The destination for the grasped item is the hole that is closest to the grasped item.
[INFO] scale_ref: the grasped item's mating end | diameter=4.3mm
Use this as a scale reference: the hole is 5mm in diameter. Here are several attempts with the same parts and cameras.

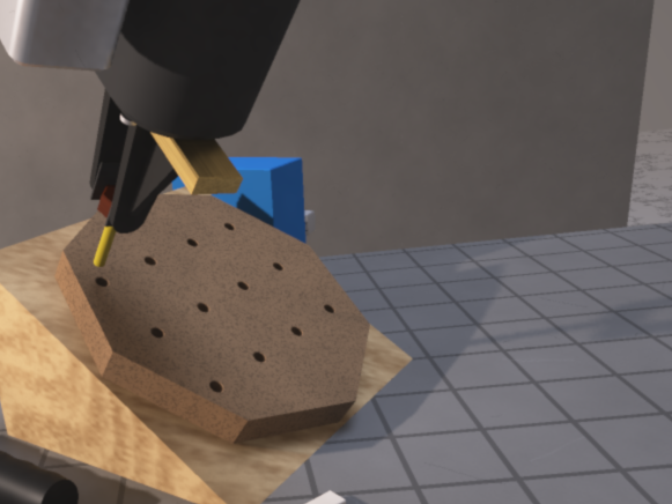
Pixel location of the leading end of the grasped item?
[99, 263]

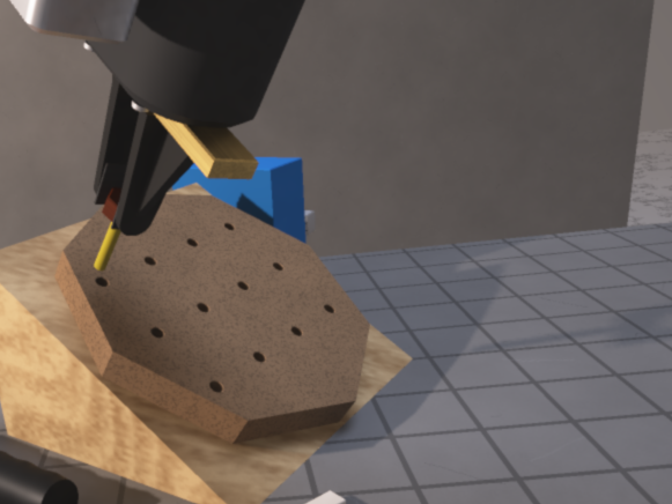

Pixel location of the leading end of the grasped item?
[99, 266]

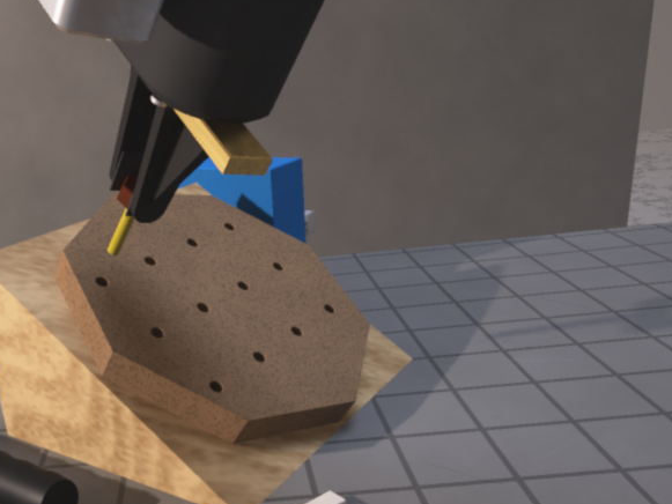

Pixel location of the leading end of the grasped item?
[113, 251]

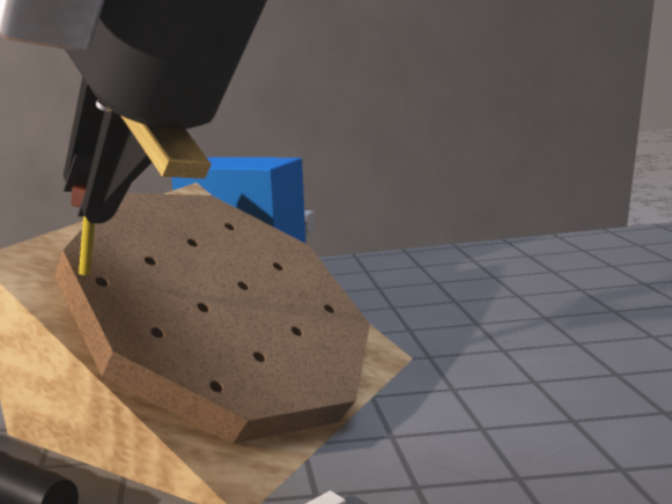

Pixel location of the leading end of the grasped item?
[84, 273]

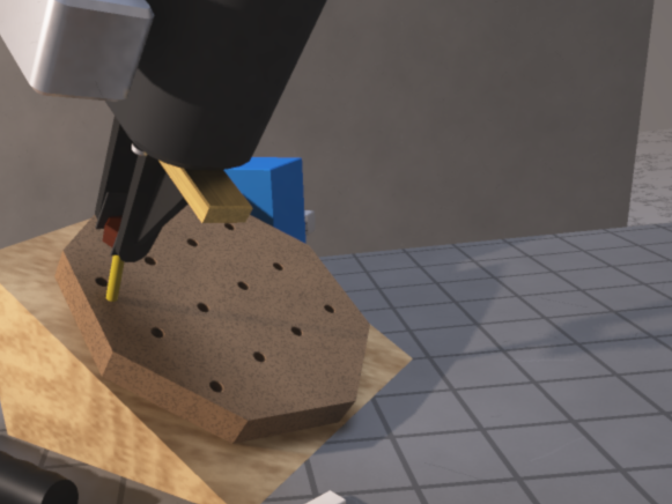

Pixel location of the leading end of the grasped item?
[111, 297]
